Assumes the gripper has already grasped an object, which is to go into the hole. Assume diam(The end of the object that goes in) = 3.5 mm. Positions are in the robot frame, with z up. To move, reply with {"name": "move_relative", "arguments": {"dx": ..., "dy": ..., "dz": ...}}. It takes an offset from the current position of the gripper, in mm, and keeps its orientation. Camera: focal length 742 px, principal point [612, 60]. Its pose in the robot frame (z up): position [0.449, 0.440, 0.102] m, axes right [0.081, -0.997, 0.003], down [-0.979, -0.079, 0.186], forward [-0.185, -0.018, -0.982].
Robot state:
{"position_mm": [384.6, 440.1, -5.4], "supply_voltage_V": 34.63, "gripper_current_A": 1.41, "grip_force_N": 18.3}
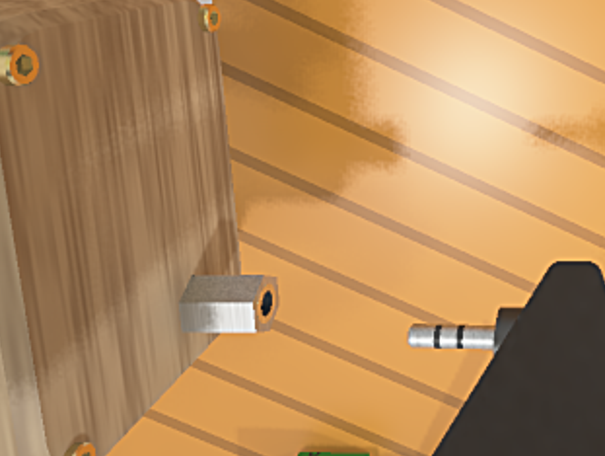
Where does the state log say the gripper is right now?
[384.6, 440.1, -5.4]

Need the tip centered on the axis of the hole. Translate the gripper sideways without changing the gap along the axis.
{"name": "move_relative", "arguments": {"dx": -0.2, "dy": 0.0, "dz": -10.3}}
